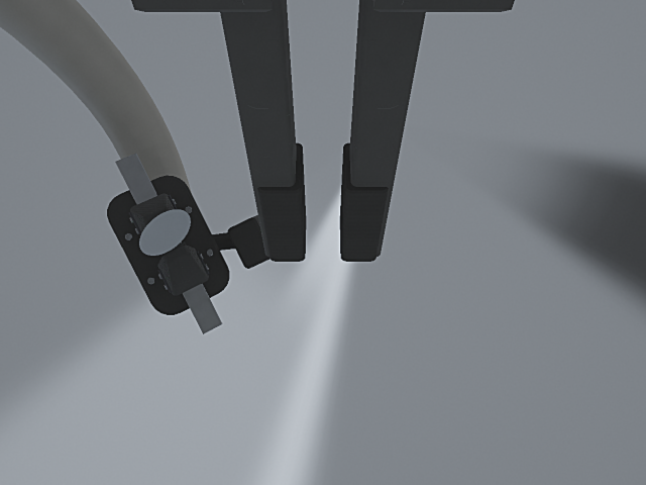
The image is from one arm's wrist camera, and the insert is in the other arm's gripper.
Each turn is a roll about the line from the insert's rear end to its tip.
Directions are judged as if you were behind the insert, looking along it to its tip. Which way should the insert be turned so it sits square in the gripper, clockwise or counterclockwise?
counterclockwise
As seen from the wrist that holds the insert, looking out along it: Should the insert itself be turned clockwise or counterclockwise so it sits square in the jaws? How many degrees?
15.7° counterclockwise
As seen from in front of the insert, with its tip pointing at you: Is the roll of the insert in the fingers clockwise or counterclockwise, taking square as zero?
counterclockwise
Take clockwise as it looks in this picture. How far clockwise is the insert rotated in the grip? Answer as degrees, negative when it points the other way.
-15.7
